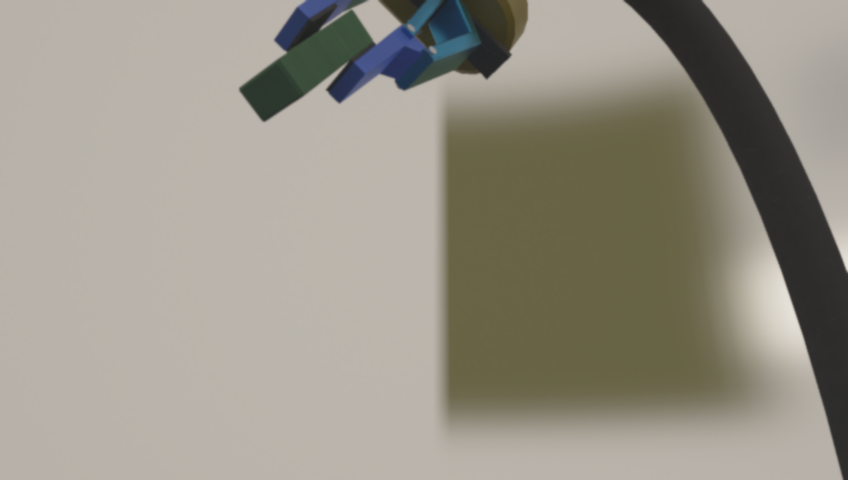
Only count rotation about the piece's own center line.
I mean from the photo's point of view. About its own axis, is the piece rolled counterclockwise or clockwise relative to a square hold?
clockwise

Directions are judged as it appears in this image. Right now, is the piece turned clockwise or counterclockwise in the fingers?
clockwise

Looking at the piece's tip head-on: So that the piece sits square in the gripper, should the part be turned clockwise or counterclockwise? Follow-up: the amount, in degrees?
13° counterclockwise

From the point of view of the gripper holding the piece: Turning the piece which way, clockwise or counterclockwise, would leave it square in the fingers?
clockwise
